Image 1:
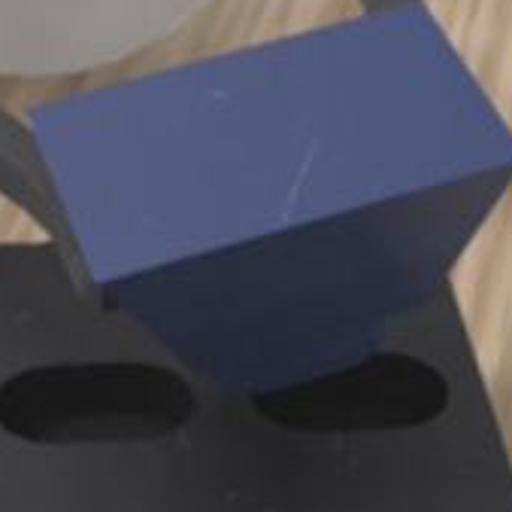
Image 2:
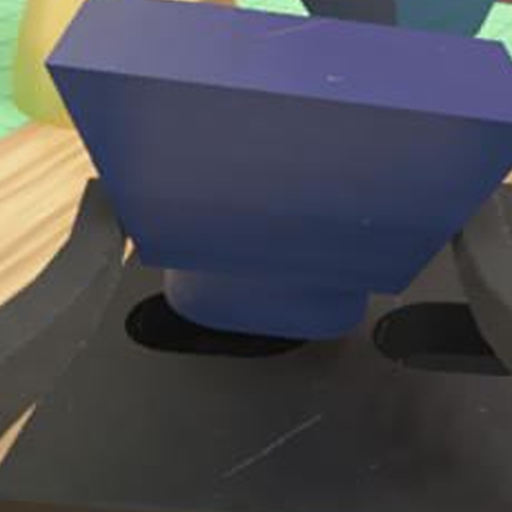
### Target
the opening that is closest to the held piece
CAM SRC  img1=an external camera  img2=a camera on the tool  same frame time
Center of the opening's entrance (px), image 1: (349, 390)
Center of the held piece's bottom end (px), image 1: (293, 339)
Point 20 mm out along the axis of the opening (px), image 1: (357, 263)
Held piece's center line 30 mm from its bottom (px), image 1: (273, 163)
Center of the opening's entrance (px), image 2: (221, 320)
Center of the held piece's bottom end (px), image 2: (264, 305)
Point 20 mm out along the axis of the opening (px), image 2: (212, 190)
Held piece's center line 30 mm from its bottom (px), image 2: (294, 90)
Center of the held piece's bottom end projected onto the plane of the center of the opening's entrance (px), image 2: (266, 341)
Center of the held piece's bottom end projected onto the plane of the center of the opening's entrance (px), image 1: (292, 373)

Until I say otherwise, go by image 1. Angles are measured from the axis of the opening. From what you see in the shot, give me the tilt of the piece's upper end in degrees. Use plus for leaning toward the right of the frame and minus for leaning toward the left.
-7°

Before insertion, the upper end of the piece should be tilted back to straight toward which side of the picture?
Right

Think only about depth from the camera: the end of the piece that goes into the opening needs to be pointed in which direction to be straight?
Toward the camera

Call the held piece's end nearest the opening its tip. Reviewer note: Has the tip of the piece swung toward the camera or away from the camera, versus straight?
The tip has swung 8° away from the camera.

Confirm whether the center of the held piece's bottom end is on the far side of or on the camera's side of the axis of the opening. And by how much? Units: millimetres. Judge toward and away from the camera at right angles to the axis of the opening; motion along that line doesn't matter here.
Far side, 3.0 mm

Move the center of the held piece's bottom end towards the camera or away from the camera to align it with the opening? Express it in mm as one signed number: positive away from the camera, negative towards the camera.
-3.0

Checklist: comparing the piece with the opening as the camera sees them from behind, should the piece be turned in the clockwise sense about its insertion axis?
Yes
